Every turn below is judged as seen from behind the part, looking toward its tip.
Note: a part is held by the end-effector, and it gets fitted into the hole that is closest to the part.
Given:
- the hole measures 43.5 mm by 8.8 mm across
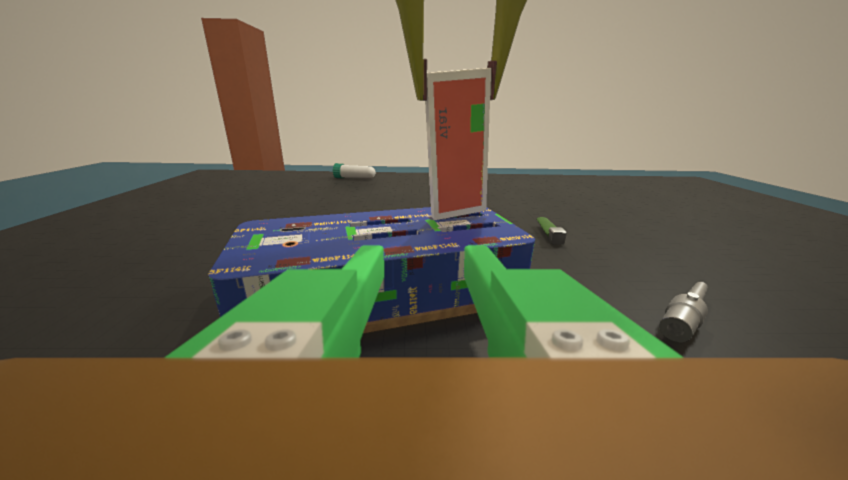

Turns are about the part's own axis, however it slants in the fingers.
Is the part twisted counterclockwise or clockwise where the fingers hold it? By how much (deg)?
0°
